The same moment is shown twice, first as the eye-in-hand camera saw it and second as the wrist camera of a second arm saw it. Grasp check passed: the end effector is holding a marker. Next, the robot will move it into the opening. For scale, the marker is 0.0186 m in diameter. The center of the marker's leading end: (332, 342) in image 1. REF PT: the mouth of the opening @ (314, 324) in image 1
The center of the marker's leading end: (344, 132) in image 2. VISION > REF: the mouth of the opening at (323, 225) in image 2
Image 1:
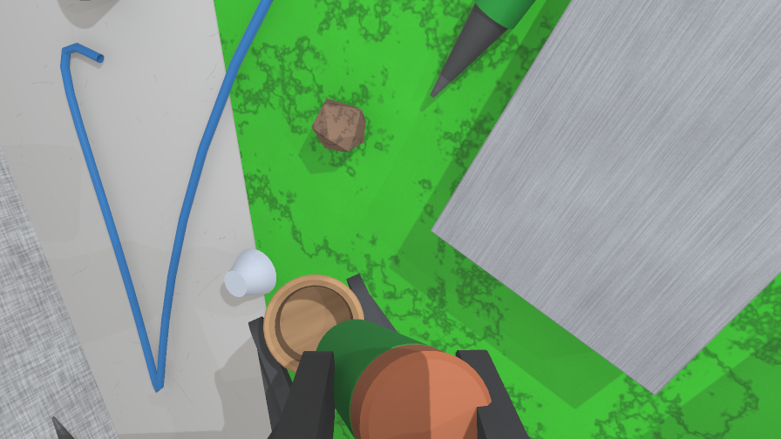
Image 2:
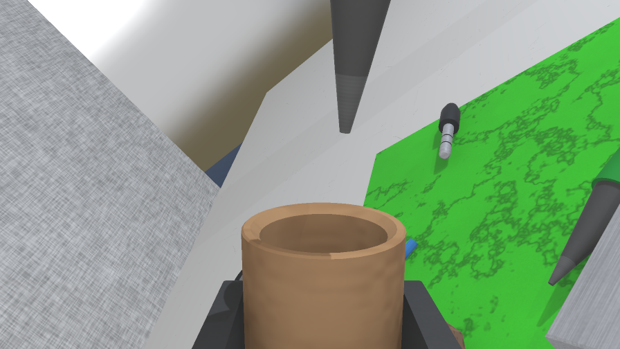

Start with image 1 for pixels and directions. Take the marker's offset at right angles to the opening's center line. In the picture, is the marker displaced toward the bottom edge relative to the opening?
Yes

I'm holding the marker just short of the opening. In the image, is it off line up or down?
down
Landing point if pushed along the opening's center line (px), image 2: (343, 235)
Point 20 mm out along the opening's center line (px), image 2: (324, 121)
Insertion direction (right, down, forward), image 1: [-0.10, 0.12, 0.99]
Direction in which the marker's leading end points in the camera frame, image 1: [-0.22, 0.08, 0.97]

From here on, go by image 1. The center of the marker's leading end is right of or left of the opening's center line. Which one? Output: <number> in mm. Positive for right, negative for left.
5.6

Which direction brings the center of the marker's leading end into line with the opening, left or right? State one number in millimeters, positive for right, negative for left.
-5.6
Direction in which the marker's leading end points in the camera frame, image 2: [-0.09, 0.95, 0.31]
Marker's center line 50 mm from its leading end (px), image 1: (363, 367)

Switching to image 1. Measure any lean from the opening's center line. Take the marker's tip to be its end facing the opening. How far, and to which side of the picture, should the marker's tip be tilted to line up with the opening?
7° to the right

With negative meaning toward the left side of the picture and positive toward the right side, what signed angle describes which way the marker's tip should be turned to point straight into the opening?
+7°
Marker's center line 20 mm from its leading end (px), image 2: (358, 11)
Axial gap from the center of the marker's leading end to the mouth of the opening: 19.0 mm

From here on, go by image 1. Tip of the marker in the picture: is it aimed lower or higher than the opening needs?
higher

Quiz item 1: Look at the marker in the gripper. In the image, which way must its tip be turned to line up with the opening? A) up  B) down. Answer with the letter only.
B
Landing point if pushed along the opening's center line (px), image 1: (332, 337)

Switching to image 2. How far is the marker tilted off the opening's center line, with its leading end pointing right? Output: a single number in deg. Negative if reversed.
-5
